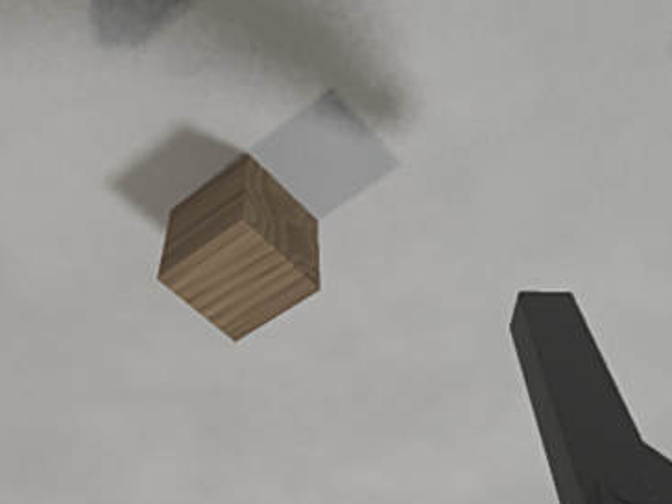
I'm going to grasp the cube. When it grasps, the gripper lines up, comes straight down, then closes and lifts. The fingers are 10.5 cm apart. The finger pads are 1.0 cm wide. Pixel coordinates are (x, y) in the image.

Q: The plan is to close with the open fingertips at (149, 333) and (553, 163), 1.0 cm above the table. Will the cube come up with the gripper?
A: No.
